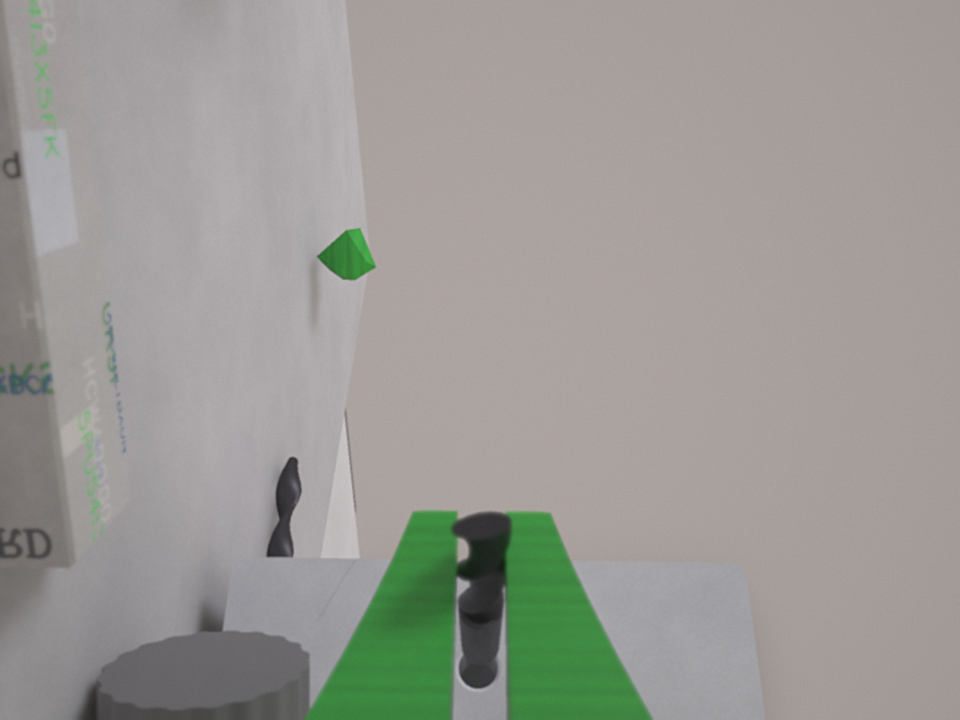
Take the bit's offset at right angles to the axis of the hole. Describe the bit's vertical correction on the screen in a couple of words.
Move it down
